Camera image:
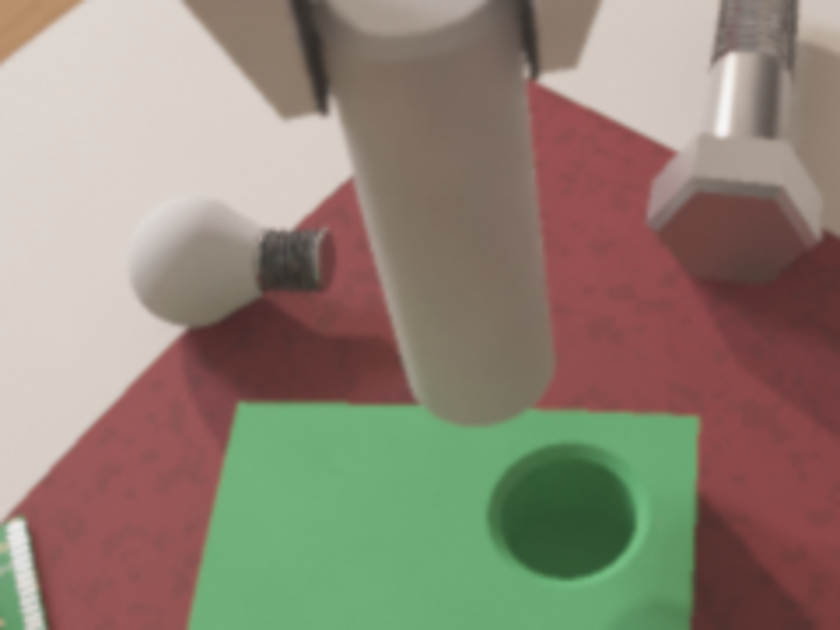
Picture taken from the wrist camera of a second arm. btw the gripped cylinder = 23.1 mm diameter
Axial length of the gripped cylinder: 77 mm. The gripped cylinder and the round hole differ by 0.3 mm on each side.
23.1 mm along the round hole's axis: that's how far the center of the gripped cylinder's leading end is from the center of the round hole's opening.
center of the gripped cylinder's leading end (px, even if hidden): (482,372)
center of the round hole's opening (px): (568,512)
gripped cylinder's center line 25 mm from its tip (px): (463,273)
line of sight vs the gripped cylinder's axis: 35°
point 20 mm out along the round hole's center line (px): (560,451)
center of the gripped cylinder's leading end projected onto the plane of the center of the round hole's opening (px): (498,447)
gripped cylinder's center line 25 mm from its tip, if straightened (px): (463,273)
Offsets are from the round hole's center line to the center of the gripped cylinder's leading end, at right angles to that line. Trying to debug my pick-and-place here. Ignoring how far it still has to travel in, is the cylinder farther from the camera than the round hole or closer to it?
Farther
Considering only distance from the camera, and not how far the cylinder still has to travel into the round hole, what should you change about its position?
Move it closer to the camera
